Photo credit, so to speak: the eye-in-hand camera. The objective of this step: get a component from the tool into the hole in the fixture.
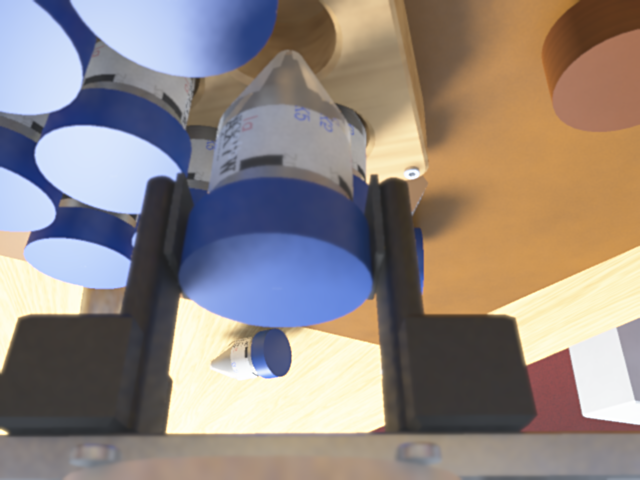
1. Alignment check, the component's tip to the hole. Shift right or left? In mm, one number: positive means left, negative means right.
3.8
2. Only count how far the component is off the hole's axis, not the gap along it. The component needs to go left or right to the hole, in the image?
Left
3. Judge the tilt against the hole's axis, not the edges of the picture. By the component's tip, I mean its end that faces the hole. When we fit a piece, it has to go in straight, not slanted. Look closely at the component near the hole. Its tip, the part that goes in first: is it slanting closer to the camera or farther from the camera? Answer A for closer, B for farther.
B
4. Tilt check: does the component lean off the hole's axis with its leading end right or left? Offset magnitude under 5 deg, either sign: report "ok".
ok
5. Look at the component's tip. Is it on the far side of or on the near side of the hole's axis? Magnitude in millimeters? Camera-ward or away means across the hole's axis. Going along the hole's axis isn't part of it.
Near side, 1.9 mm
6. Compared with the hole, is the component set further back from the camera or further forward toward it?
Further forward
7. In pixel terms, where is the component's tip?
[289, 62]
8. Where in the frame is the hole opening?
[274, 42]
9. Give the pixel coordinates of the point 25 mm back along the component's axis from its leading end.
[284, 141]
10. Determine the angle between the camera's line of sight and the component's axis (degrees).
38.3 deg
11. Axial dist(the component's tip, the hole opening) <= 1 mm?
No
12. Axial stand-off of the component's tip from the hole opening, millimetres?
8.6 mm
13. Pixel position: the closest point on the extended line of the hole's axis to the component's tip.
[272, 66]
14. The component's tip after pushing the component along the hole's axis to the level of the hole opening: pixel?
[291, 37]
